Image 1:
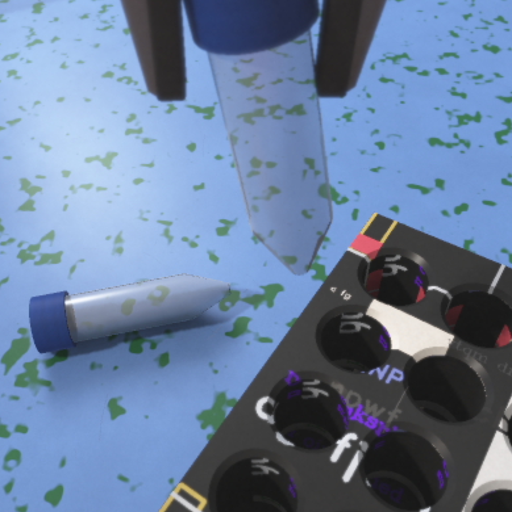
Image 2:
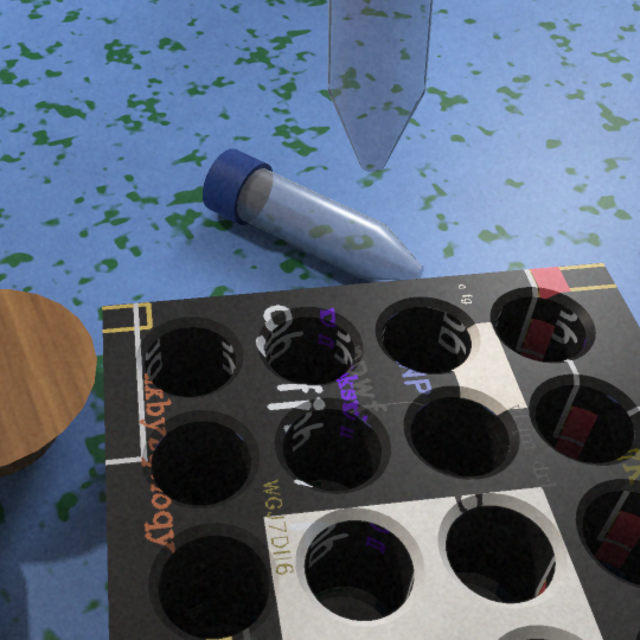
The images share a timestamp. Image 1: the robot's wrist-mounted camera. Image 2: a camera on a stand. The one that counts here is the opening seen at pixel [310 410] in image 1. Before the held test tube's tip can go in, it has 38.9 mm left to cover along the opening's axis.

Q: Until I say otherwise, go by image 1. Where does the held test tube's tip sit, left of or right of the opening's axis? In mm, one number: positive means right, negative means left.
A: -5.6
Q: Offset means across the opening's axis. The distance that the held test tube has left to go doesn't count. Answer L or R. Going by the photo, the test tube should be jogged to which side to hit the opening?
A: R
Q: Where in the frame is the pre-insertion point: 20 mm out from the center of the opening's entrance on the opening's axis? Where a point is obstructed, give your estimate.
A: (314, 372)
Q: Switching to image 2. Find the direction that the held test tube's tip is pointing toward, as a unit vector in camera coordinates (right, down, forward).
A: [0.04, 0.79, 0.61]
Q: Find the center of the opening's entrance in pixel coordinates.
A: (310, 344)
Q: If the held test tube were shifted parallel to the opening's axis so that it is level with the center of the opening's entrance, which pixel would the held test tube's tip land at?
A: (355, 300)
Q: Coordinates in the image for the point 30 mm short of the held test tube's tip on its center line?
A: (379, 18)
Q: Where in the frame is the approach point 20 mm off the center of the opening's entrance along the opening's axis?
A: (315, 281)
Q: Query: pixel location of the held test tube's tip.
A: (372, 166)
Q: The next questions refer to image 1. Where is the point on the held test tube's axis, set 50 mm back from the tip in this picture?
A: (266, 88)
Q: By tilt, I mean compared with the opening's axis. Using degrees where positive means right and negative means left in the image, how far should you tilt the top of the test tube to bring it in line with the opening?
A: 9°
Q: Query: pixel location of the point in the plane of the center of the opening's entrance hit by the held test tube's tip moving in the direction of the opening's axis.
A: (294, 353)
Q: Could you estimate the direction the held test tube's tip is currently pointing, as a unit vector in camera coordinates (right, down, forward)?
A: [0.22, 0.72, 0.66]
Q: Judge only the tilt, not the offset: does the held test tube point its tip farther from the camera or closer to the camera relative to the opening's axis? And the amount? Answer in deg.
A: Closer, 3°
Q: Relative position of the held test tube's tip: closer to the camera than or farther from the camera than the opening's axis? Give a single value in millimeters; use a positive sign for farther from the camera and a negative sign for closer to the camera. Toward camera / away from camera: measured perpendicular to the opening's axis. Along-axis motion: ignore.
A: 16.8
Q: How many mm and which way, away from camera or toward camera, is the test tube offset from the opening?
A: 16.8 mm away from the camera.
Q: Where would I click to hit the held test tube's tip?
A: (299, 268)
